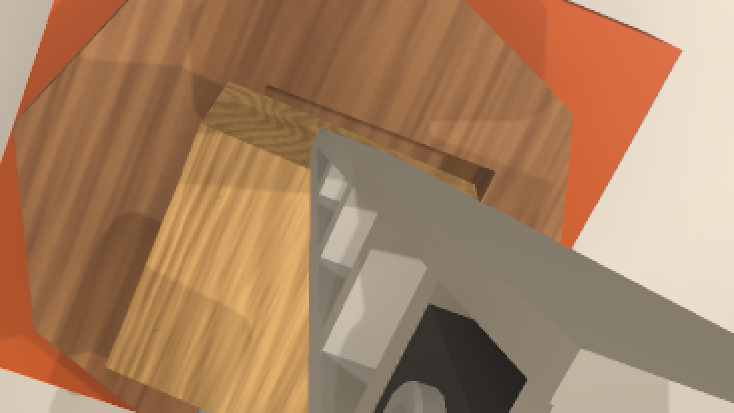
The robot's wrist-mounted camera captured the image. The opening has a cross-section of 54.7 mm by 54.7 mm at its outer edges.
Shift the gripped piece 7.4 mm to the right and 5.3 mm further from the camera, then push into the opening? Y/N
No. Swing the gripped piece's tail end 8° to the right, pivoting on its leading end. Then make that move, and guide it straight in.
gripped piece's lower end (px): (300, 242)
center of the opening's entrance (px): (333, 235)
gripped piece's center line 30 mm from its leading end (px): (286, 309)
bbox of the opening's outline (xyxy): [179, 84, 495, 370]
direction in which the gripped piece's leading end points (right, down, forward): [0.15, -0.31, 0.94]
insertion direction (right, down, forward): [0.00, -0.32, 0.95]
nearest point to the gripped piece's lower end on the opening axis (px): (338, 258)
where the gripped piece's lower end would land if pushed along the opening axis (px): (297, 219)
